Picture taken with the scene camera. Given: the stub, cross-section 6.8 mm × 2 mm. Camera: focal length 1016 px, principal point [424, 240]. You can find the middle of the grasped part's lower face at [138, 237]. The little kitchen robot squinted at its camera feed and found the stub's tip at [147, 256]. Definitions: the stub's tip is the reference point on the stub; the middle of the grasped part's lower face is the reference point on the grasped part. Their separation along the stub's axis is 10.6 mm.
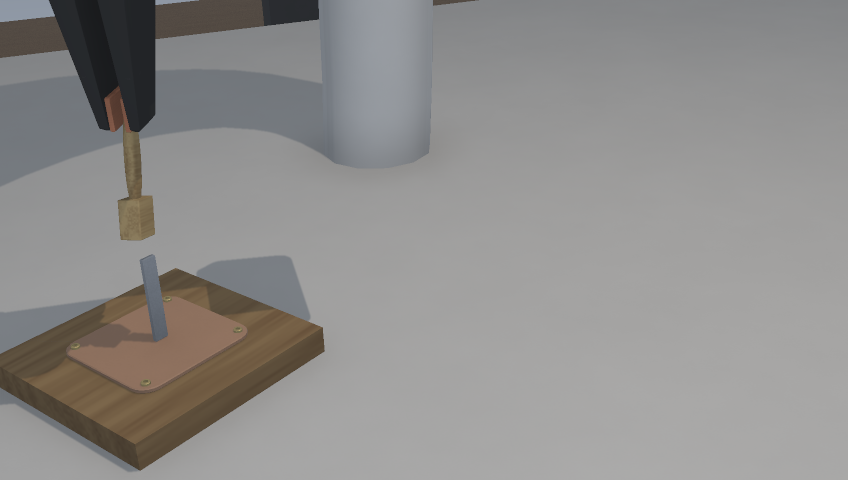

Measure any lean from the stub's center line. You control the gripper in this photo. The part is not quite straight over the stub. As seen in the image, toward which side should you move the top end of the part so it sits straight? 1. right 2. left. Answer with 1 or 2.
2

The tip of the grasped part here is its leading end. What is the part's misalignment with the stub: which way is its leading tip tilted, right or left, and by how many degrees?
Left, 5 degrees

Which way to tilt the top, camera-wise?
Toward the camera.

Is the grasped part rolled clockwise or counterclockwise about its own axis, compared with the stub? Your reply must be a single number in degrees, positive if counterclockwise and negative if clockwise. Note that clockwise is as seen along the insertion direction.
29

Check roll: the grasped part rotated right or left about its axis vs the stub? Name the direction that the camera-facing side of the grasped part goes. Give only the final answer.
Right

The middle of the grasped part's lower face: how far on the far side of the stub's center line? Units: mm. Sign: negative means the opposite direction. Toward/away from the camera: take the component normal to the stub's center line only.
-1

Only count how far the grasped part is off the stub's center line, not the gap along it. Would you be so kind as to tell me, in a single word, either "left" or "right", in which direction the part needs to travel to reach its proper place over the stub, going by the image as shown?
right

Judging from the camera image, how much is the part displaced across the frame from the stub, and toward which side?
2 mm toward the left

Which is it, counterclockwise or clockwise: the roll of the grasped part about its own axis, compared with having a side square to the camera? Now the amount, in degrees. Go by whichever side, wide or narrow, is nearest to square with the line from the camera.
Clockwise, 25°

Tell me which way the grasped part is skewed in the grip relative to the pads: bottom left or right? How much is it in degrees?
Right, 3°
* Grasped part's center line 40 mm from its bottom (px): [131, 144]
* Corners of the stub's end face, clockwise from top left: [140, 259], [151, 254], [153, 254], [142, 259]
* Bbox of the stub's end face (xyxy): [140, 254, 153, 259]
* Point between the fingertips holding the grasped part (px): [128, 125]
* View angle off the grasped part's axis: 80°
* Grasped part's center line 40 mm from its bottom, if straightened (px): [123, 150]
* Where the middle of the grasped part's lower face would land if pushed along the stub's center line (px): [141, 259]
